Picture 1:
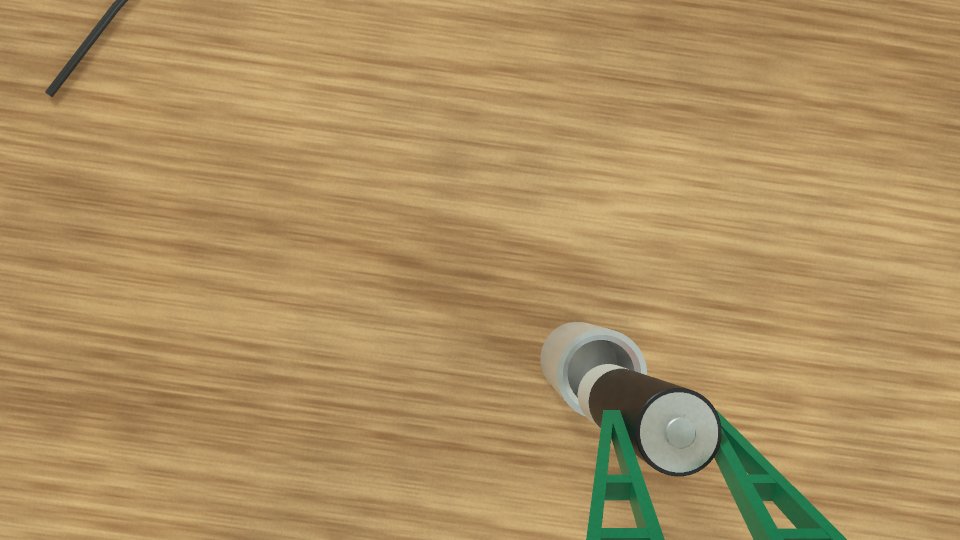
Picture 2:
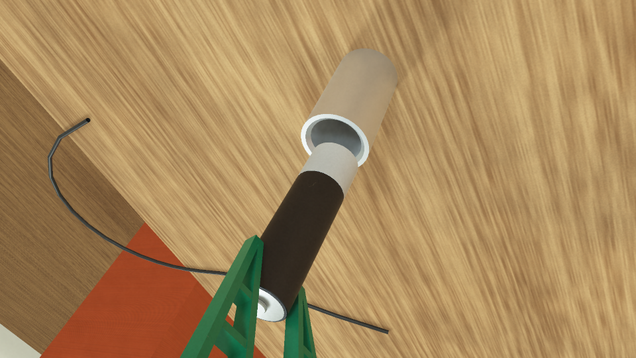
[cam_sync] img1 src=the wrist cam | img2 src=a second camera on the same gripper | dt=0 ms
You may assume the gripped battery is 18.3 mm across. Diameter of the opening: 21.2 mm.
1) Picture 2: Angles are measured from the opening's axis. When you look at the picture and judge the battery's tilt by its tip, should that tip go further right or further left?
The tip should go further left.
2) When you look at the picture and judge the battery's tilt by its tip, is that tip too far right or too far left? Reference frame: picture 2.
The tip is too far right.
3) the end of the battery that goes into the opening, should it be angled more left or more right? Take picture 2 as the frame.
left
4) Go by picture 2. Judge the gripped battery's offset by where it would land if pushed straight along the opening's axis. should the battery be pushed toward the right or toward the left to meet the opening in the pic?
toward the left
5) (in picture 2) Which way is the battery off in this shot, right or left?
It's off to the right.
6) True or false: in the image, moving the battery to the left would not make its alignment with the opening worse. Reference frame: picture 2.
True
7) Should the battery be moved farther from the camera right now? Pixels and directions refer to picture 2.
Yes
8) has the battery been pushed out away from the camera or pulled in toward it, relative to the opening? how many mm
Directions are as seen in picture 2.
pulled in toward the camera, 3.4 mm
